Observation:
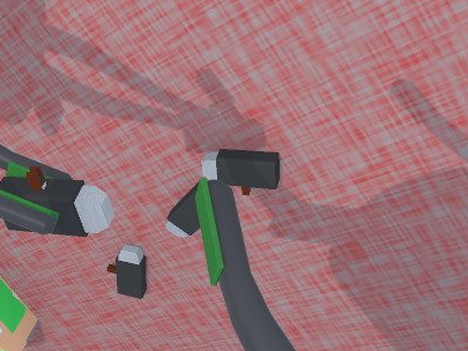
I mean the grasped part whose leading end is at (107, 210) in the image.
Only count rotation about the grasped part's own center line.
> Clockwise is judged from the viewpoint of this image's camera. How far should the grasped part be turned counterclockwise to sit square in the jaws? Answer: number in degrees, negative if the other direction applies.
1
